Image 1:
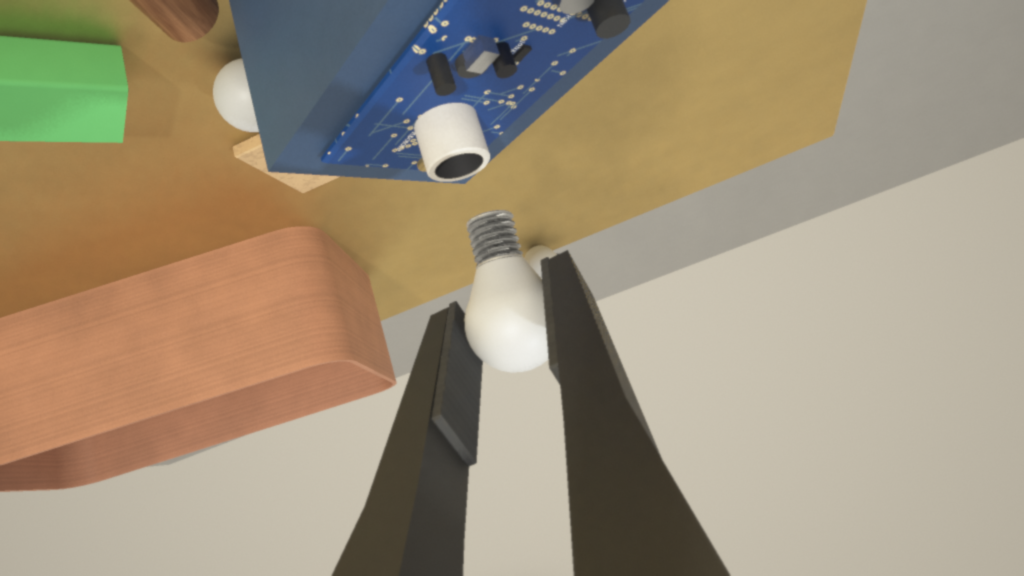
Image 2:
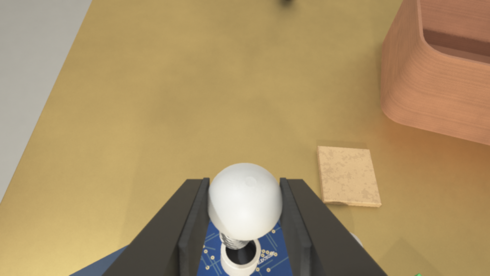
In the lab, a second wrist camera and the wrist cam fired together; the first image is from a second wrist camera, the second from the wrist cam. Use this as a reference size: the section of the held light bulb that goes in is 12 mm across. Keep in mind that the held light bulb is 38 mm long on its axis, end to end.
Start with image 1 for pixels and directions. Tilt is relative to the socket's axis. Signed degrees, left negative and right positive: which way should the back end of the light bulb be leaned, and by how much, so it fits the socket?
+3.6°
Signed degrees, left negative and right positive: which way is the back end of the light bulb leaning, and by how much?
-3.6°
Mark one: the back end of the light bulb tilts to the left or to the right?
left
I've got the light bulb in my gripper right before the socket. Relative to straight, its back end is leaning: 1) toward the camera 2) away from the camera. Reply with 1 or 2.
2
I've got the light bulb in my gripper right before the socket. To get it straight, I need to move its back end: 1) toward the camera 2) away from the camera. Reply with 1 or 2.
1
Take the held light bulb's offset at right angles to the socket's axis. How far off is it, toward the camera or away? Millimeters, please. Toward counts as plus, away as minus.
+1 mm
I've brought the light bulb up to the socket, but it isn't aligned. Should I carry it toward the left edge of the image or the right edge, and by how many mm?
The left edge, 3 mm
